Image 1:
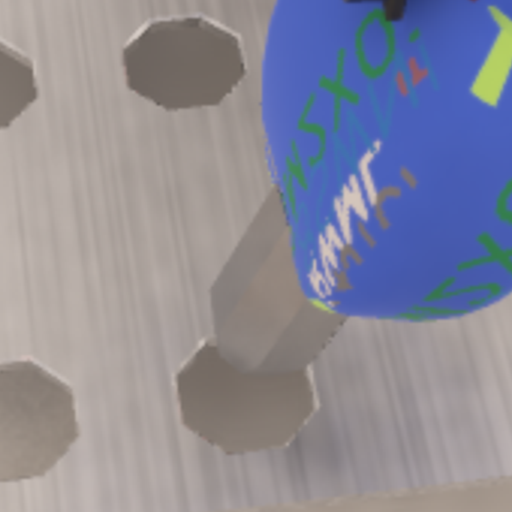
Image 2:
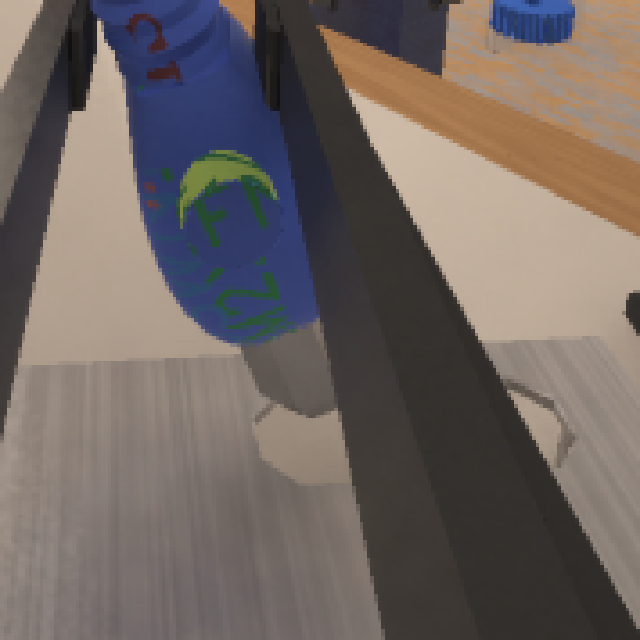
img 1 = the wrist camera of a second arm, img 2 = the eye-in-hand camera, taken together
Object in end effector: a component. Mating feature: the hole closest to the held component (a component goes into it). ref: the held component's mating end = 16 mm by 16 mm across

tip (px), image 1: (249, 345)
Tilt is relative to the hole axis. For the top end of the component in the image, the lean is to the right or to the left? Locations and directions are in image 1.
right
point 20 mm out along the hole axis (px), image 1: (252, 308)
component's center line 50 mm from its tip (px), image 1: (439, 70)
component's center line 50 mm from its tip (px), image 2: (210, 132)
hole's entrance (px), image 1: (245, 389)
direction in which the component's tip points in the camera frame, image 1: [-0.34, 0.51, 0.79]
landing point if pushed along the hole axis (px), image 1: (246, 382)
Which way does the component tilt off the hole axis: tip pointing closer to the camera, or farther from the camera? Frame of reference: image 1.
closer
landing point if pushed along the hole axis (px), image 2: (313, 437)
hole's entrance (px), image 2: (314, 431)
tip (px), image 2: (316, 388)
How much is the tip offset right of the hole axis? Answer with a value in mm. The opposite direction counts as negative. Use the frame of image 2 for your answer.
0
